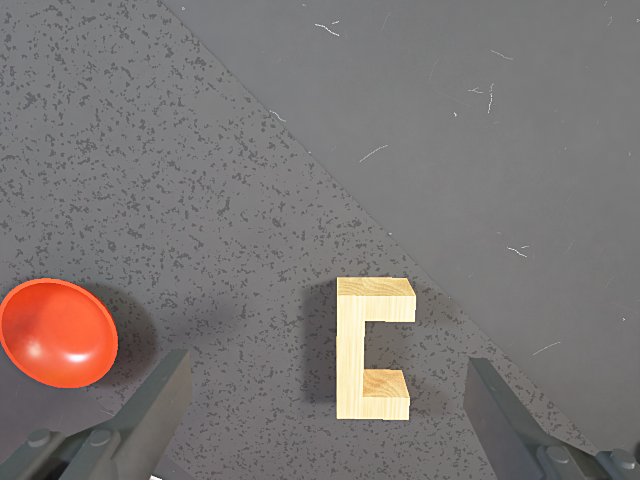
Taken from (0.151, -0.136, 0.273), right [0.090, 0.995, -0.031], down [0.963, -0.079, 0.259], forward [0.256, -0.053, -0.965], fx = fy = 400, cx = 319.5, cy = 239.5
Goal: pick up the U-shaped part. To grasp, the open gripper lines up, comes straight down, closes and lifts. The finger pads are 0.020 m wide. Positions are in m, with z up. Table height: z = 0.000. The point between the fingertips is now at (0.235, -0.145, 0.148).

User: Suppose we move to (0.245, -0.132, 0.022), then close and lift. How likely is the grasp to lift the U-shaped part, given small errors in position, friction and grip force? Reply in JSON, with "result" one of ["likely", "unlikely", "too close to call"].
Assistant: {"result": "too close to call"}
